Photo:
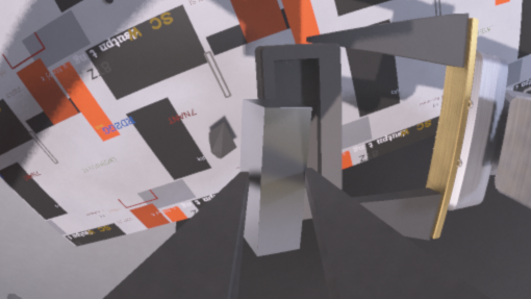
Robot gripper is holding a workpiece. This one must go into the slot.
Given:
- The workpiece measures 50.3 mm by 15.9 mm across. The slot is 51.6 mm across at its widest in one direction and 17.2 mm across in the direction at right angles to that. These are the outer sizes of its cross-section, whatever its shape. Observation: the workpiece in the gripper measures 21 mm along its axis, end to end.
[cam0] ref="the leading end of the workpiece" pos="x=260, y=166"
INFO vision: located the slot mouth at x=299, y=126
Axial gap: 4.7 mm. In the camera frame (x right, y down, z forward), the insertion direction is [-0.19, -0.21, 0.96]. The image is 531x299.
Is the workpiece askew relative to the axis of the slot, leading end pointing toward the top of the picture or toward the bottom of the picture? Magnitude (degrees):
down, 1.2°
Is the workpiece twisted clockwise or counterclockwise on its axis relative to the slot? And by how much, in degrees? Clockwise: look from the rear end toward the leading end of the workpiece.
clockwise, 7.0°
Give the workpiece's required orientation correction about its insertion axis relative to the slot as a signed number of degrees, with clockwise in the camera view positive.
-7.0°
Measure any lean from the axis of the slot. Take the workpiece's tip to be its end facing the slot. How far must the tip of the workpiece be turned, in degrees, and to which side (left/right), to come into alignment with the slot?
12.8 degrees, right
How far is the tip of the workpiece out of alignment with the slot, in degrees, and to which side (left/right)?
12.8 degrees, left
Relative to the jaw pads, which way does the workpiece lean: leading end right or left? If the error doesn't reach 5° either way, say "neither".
left
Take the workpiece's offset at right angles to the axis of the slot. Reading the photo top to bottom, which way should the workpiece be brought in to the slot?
Toward the top
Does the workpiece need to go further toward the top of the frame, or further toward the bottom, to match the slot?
Further toward the top
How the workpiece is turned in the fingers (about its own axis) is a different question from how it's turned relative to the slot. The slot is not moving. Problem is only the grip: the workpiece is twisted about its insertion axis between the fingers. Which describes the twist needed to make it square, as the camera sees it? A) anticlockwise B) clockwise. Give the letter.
A
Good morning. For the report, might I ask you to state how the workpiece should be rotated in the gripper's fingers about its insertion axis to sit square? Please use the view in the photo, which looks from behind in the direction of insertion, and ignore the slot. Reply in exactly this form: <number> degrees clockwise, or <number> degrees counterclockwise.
6.8 degrees counterclockwise
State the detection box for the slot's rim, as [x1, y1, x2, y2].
[273, 57, 321, 191]
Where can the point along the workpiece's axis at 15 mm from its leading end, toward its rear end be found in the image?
x=276, y=179
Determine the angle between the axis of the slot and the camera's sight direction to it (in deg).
20.3°
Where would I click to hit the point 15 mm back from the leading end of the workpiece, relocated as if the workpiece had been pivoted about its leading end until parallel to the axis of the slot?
x=267, y=182
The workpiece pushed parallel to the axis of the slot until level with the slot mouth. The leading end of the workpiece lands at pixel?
x=258, y=162
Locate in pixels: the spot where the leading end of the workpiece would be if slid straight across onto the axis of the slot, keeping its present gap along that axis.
x=302, y=129
